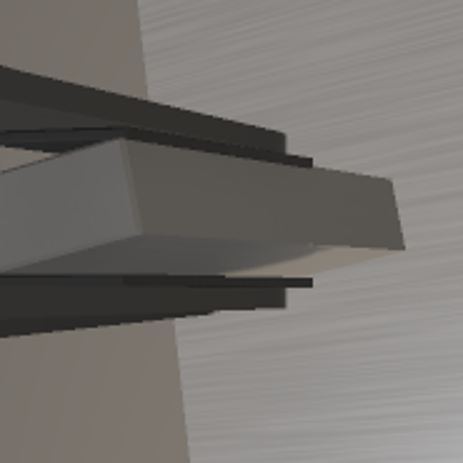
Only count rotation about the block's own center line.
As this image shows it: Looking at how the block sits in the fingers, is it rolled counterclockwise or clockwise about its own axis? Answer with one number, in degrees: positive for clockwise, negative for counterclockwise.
-12.5
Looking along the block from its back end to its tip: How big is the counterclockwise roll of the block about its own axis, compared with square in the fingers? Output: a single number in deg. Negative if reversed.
12.5
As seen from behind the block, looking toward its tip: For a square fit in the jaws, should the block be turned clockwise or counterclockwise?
clockwise
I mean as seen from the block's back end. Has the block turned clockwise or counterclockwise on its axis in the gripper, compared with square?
counterclockwise
